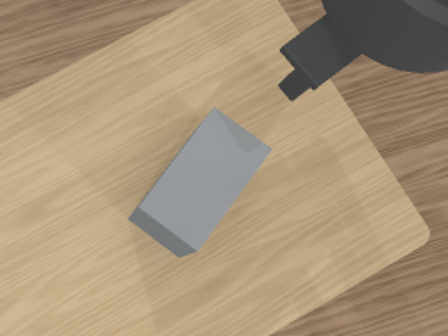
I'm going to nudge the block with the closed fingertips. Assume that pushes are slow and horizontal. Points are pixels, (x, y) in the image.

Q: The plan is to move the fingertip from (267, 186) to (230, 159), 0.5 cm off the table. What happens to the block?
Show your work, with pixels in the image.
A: In the image, it goes mostly left.
The center of mass is at (195, 186). Projected to the push's height, it's at (187, 192).
The push's line passes above the center of mass.
Pushing left, above the center of mass, turns it counterclockwise.
Answer: It slides, and turns counterclockwise by about 20° (seen from above).
